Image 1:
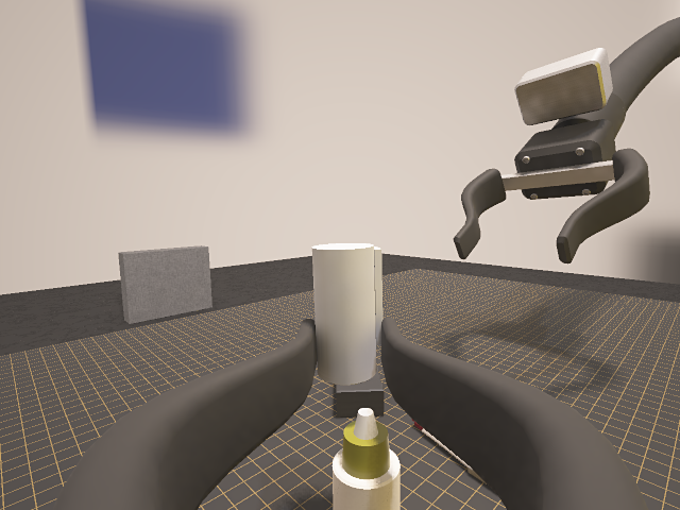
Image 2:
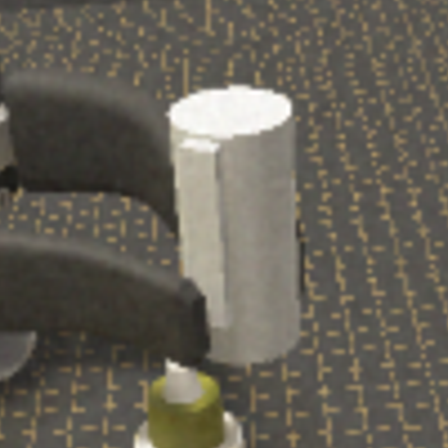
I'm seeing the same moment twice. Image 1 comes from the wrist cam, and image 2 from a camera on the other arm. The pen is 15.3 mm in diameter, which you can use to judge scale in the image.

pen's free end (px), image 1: (365, 411)
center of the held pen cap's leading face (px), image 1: (347, 371)
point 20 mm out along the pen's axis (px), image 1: (365, 349)
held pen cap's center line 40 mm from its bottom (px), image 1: (343, 253)
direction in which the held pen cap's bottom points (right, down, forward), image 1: [0.03, 0.99, 0.12]
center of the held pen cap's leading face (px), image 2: (245, 336)
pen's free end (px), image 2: (179, 363)
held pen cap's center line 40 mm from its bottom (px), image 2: (231, 126)
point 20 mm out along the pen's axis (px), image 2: (168, 268)
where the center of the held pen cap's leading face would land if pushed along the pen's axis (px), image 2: (247, 371)
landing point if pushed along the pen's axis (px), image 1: (347, 392)

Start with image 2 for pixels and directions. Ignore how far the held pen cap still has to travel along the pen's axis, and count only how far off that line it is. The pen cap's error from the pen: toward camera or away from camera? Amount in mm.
Toward camera, 5 mm.

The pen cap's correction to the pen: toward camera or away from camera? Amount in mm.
Away from camera, 5 mm.

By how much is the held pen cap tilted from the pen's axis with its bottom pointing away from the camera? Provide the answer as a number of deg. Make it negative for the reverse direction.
-1

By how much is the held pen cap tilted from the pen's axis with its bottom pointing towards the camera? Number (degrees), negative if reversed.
+1

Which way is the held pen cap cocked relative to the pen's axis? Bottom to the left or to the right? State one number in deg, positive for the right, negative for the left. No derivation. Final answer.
-1

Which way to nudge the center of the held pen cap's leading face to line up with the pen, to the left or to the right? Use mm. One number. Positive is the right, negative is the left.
-12

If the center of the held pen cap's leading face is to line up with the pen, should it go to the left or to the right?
left
